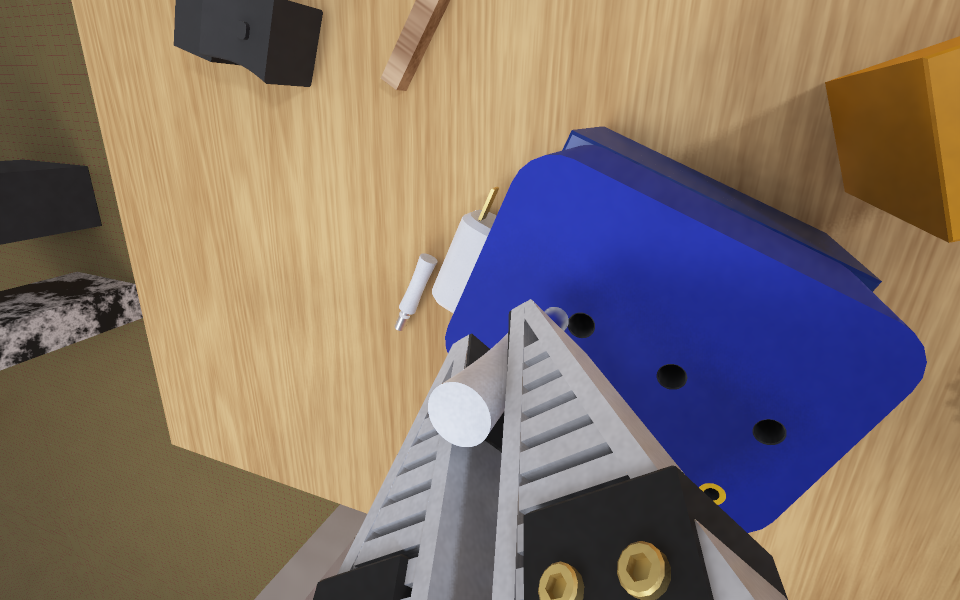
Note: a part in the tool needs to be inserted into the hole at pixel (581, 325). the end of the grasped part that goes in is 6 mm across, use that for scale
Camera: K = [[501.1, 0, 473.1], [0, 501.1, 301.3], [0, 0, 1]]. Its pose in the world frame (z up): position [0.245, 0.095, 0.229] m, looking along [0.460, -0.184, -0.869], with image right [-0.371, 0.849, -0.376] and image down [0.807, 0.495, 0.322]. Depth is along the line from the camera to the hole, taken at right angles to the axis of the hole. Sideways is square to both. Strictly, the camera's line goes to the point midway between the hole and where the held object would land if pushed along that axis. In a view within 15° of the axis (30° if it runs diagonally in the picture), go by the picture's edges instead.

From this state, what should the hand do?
Swing the part's tail end 5 deg right and 2 deg to the far side, pivoting on its tip. Shift the part 6 mm right and 6 mm to the far side. Then guide it straight in.

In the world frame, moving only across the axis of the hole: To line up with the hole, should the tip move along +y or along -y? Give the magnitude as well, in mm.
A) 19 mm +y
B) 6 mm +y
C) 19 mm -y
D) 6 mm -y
B

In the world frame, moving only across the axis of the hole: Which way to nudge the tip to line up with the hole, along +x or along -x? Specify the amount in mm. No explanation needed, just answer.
+x, 6 mm

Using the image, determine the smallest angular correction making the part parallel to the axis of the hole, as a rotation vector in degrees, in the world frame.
[-4, 2, 0]

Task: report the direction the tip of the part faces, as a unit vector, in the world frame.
[0.04, 0.08, -1.00]

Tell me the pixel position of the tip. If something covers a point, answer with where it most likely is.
(555, 319)

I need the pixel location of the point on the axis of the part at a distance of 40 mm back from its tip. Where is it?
(479, 394)

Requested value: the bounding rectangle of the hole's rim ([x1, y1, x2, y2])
[568, 313, 593, 337]

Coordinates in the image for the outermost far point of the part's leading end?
(549, 330)

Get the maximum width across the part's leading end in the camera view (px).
28 px

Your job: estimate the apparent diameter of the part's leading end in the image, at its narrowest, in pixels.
25 px

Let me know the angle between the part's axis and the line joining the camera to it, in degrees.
23 deg

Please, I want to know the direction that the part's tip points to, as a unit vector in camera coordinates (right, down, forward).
[0.43, -0.25, 0.87]

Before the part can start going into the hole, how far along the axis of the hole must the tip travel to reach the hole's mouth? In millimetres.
17 mm

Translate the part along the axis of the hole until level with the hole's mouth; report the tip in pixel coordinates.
(571, 296)
